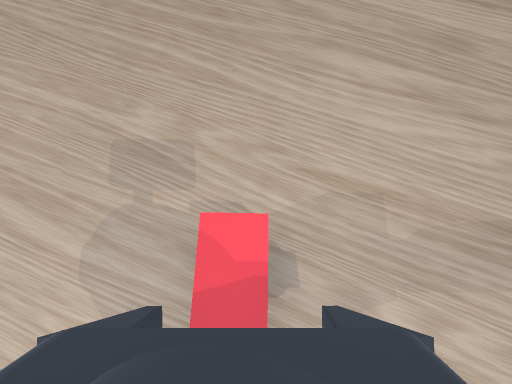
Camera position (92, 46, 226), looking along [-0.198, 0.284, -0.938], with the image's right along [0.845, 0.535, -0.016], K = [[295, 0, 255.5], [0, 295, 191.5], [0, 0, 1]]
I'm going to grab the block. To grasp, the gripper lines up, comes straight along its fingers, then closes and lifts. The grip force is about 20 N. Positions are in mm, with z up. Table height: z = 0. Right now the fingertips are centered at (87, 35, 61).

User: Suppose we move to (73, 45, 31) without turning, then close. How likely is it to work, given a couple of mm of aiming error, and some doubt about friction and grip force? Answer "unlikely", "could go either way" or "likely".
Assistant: likely
